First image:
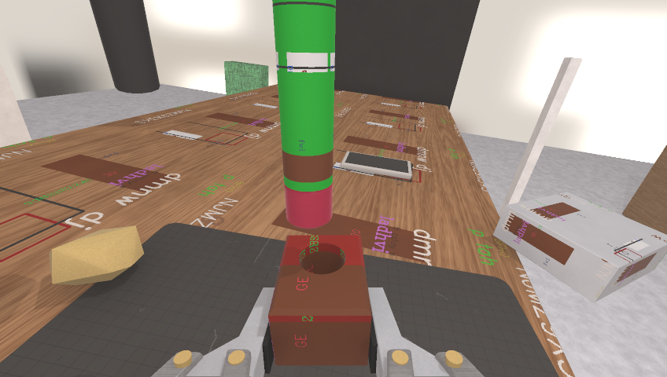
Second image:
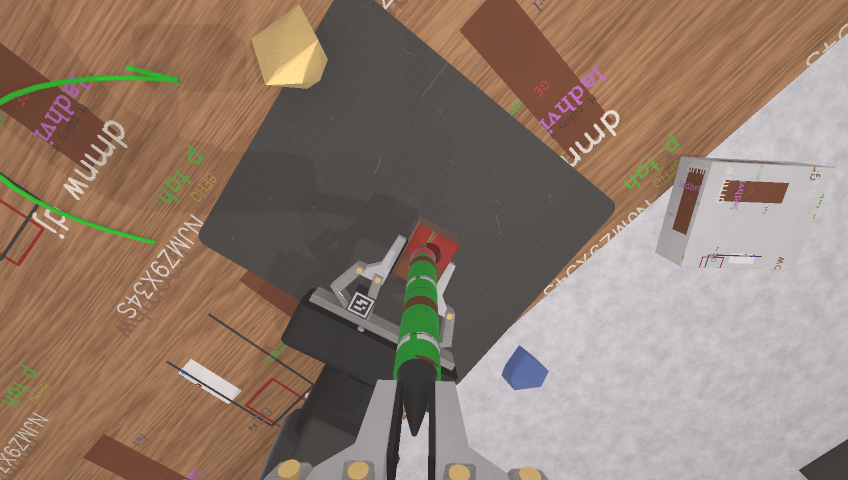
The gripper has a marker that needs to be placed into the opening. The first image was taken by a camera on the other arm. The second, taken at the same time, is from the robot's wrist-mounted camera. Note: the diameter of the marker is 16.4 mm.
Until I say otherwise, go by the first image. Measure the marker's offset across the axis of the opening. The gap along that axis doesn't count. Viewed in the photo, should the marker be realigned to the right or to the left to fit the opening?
Right
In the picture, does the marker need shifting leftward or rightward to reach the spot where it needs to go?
It needs shifting rightward.
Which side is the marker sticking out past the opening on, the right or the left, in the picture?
left
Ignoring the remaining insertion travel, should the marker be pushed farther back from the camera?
No.
